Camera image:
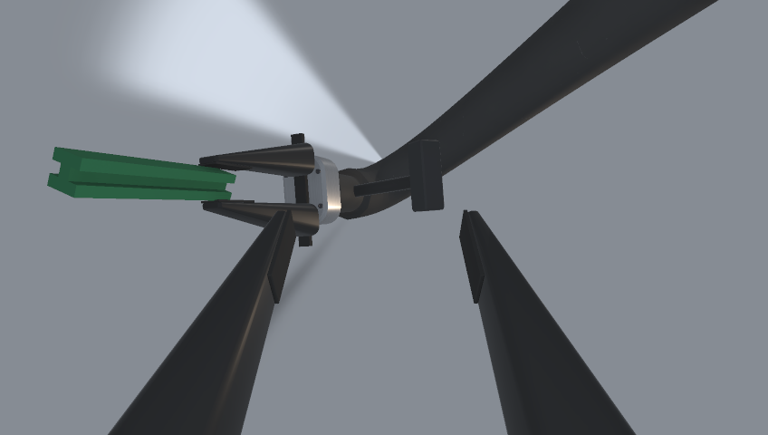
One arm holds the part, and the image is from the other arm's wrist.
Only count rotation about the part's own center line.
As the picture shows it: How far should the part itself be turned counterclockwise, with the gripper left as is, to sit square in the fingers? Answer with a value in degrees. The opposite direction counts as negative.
23
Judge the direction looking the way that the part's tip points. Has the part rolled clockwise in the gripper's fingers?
No
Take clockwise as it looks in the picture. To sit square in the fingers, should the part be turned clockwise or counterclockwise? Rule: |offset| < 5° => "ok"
Counterclockwise
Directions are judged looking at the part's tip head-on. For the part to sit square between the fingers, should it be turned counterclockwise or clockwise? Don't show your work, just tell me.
Counterclockwise
